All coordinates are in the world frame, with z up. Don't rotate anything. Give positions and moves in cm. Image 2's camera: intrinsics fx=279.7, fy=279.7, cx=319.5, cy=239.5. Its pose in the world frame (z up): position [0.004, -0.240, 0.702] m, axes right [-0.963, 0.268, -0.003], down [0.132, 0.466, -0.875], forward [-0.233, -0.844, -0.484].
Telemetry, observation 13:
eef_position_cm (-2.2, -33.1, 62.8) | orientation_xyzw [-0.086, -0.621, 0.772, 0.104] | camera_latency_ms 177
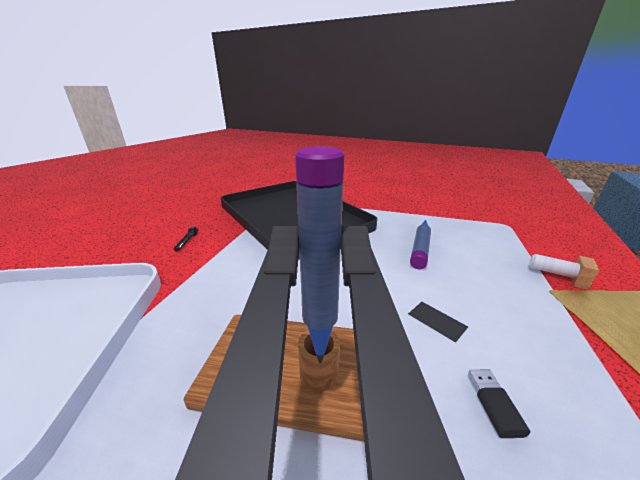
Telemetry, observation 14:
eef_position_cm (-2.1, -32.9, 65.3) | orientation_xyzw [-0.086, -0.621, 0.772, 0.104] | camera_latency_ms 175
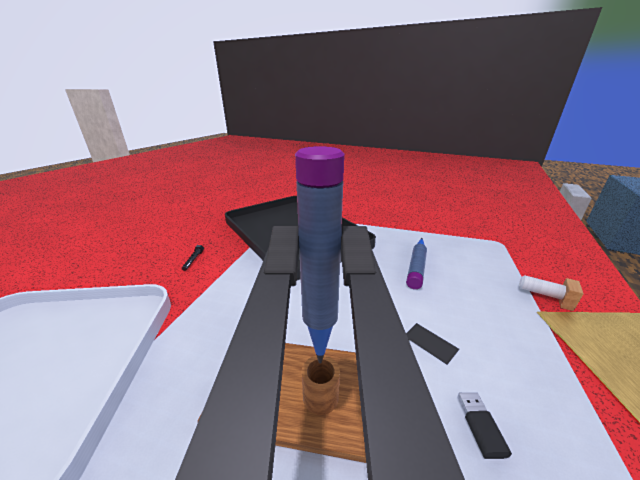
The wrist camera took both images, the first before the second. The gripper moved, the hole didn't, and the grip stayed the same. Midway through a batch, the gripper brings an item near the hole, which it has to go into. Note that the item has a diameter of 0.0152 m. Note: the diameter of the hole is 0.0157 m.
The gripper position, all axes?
(-2.1, -32.9, 65.3)

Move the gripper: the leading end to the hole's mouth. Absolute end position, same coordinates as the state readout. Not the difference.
(-2.5, -34.3, 62.6)

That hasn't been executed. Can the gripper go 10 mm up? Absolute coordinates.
(-2.1, -32.9, 66.3)
